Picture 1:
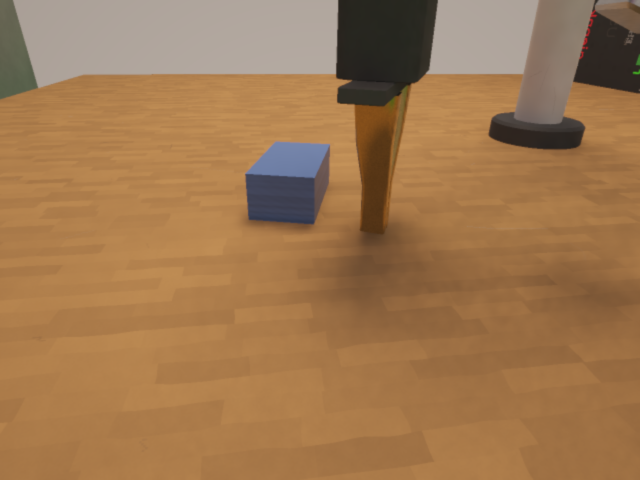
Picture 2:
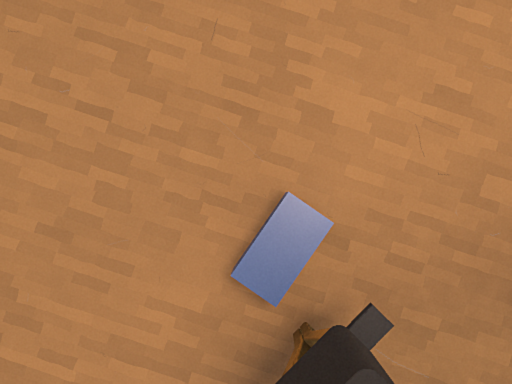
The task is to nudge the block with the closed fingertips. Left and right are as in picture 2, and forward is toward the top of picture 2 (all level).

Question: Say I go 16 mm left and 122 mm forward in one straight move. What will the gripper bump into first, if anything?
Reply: The block
